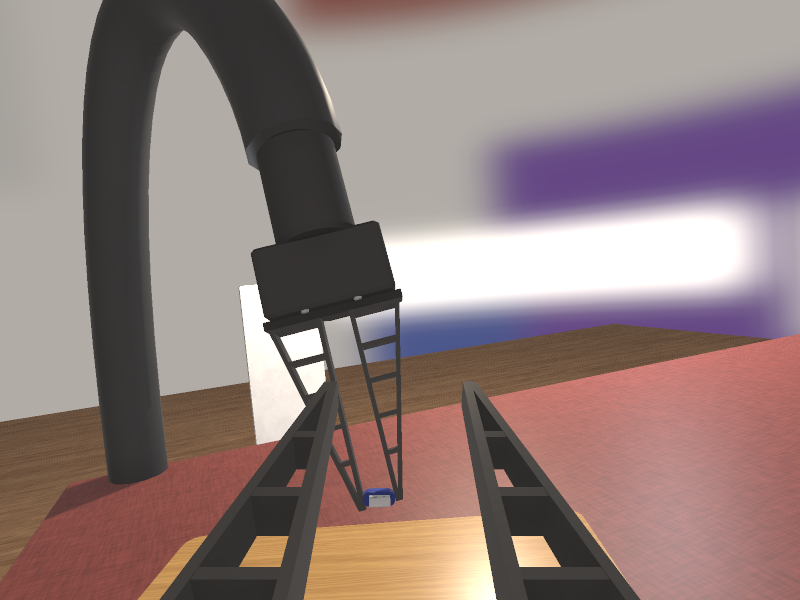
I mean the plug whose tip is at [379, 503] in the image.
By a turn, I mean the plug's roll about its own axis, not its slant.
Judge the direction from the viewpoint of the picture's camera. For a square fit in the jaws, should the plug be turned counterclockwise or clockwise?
counterclockwise
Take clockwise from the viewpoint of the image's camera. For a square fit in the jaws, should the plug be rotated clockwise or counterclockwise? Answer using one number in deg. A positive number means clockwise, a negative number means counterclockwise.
-13.9
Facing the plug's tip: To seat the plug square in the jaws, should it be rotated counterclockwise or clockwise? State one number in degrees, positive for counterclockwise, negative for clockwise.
13.9
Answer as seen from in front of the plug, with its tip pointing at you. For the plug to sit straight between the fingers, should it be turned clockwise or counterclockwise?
counterclockwise
